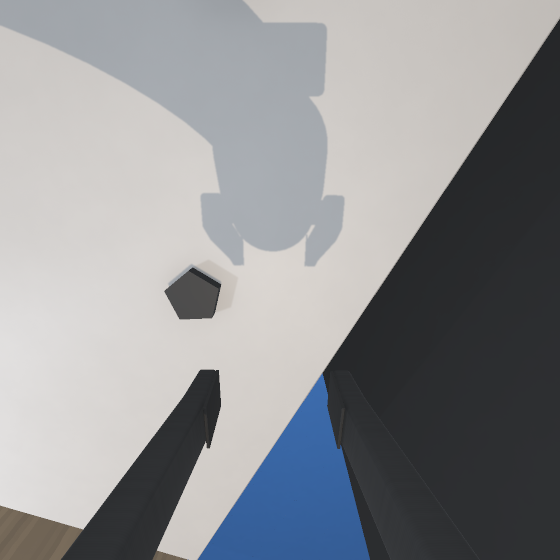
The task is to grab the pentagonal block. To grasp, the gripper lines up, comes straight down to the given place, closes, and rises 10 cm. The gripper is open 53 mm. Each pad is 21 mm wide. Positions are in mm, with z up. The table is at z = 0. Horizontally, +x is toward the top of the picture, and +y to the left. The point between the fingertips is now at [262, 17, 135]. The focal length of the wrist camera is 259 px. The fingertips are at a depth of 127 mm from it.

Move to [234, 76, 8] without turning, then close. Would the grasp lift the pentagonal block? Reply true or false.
false

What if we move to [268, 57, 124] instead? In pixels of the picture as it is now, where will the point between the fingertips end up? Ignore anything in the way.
[197, 363]

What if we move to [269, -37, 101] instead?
[363, 338]
